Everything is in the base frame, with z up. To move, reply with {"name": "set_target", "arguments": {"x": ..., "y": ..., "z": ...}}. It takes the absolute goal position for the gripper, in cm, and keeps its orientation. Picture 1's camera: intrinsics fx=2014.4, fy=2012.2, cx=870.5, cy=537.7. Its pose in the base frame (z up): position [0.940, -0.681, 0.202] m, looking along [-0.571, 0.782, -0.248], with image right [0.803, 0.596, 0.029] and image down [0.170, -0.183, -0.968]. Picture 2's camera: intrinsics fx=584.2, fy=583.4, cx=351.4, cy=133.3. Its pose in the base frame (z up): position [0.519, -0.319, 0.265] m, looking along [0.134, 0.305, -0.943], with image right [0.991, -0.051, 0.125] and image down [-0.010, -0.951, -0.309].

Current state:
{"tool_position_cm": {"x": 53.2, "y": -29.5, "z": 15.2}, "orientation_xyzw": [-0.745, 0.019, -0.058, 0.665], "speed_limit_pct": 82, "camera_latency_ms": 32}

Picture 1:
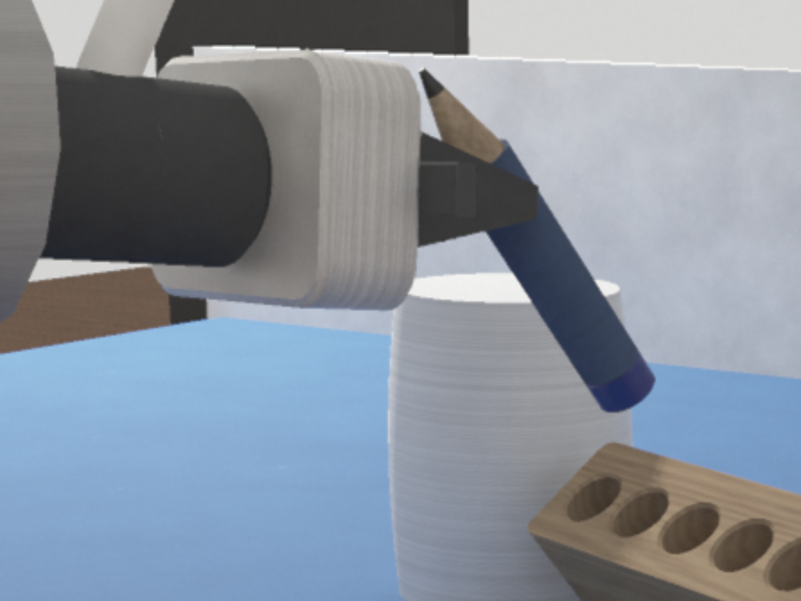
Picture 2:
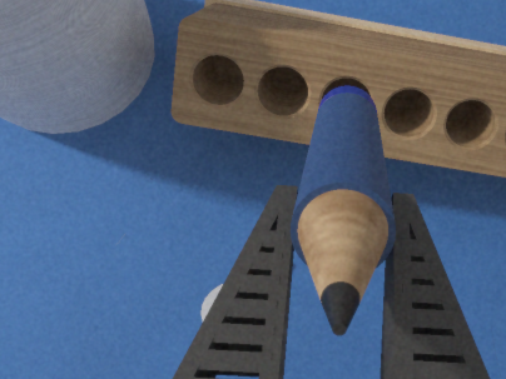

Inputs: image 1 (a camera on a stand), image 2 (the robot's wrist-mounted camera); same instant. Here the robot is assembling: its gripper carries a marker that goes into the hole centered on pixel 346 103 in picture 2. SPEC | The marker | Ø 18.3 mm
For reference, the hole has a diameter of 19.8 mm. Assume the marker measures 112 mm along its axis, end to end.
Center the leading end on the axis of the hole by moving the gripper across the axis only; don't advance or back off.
{"name": "set_target", "arguments": {"x": 53.3, "y": -30.3, "z": 14.6}}

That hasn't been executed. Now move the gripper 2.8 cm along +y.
{"name": "set_target", "arguments": {"x": 53.2, "y": -26.7, "z": 15.2}}
